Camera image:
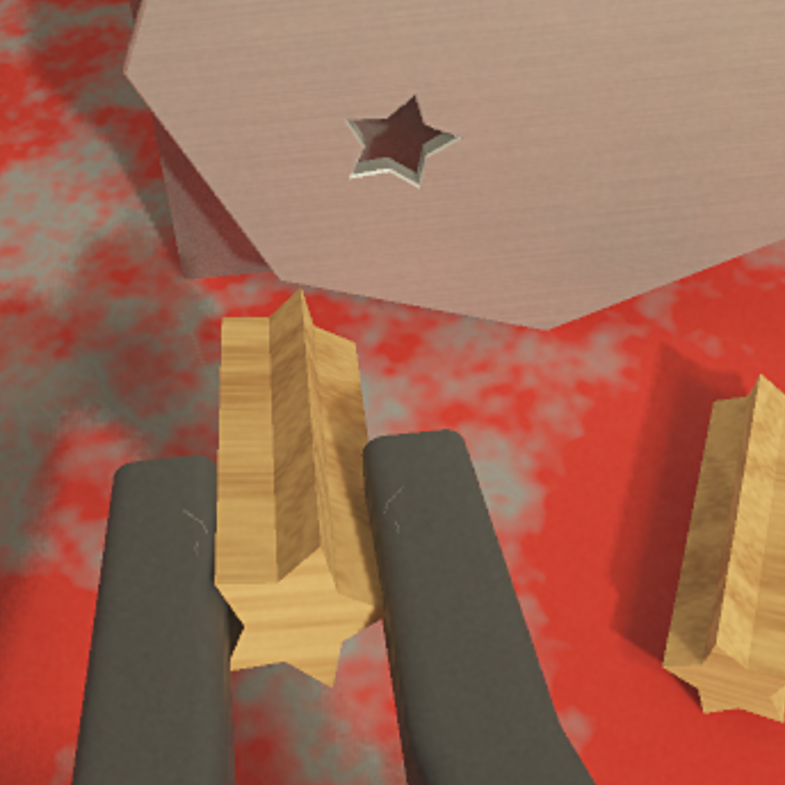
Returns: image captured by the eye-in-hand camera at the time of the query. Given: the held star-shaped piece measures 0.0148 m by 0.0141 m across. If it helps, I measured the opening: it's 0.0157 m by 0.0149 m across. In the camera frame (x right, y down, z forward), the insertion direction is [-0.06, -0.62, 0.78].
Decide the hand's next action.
Swing the held star-shaped piece's rear end 15° to the far side, pivoting on its tip. Move the held star-shaped piece 17 mm right and 8 mm to the far side. Then guide it straight in.
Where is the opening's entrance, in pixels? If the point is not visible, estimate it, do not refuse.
x=398, y=144
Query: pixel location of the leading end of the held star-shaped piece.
x=283, y=348
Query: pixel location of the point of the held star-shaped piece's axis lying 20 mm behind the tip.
x=289, y=460
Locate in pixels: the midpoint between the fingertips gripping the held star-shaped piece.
x=293, y=491
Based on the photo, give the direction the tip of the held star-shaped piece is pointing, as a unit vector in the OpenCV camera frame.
[-0.05, -0.39, 0.92]
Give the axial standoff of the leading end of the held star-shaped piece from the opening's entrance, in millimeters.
42
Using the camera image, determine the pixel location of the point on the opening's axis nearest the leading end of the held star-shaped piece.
x=439, y=379
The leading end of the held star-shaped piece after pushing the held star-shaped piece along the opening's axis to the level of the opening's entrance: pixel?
x=270, y=113
